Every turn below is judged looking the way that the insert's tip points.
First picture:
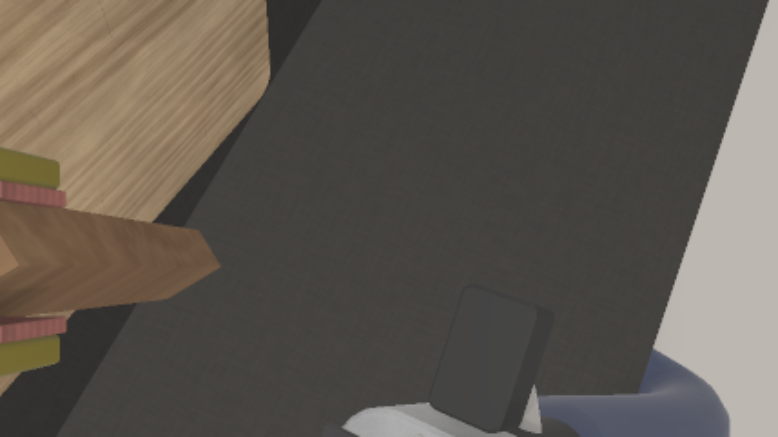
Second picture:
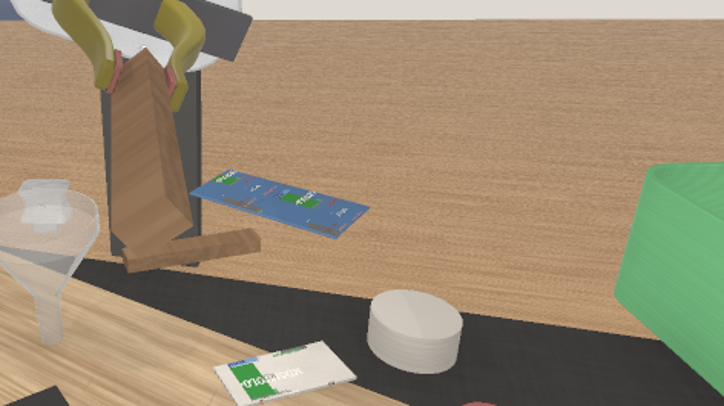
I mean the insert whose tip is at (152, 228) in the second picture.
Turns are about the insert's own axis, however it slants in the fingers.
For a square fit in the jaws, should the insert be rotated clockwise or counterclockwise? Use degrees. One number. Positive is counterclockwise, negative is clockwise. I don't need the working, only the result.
-31
